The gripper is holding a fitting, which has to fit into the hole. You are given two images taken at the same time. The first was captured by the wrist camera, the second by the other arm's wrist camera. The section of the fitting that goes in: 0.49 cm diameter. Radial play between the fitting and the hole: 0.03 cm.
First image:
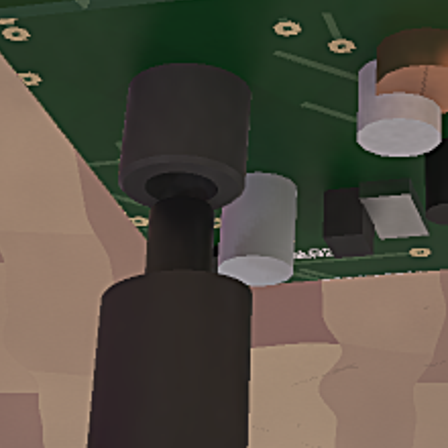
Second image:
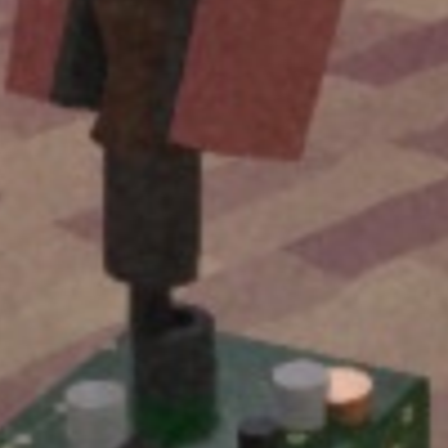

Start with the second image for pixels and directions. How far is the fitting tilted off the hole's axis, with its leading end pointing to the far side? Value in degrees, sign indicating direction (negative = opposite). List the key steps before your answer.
Leading end at (150, 327)
30 mm back along its center line: (153, 70)
If it were straight, that would be at (138, 72)
The difference has a component of 1.1 px to the far side
At about 3.31 px/mm, that's 1.1 / 3.31 = 0.3 mm
Its rear end leans asin(0.3 / 30) = 1° that way, so its leading end points to the near side
Final answer: -1
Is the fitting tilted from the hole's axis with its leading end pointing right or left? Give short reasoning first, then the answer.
Leading end at (150, 327)
30 mm back along its center line: (153, 70)
If it were straight, that would be at (138, 72)
The difference has a component of 15.9 px right
At about 9.45 px/mm, that's 15.9 / 9.45 = 1.7 mm
Its rear end leans asin(1.7 / 30) = 3° that way, so its leading end points left
Final answer: left
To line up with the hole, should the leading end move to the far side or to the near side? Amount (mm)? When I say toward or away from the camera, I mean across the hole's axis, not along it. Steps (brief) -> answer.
The second image: leading end at (150, 327), hole at (172, 319)
The first image: leading end at (182, 211), hole at (181, 188)
Let g be the gap along the axis, d the offset away from the second image's camera, and s the offset to the right in the second image
s ≈ -2.5 mm
In the second image it looks -0.8 mm out along the axis: 0.9 g + 0.44 d = -0.8
In the first image it looks 0.2 mm across the axis (right is positive): -0.78 d + 0.62 s = 0.2
Solving: g = 0.2 mm, d = -2.2 mm
Final answer: 2.2 mm to the far side
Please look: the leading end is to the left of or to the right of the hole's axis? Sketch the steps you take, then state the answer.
Leading end at (150, 327), hole at (172, 319)
Gap along the axis ≈ 0.3 mm
Pushed straight in, it lands at (150, 329)
Its miss has a component of 22.2 px left
Scale that way ≈ 9.06 px/mm
Offset = 22.2 / 9.06 = 2.5 mm
Final answer: left
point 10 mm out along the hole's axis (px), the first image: (168, 321)
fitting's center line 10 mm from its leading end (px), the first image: (174, 340)
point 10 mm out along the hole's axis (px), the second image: (168, 237)
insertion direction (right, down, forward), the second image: [0.03, 0.94, 0.35]
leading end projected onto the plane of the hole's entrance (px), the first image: (182, 207)
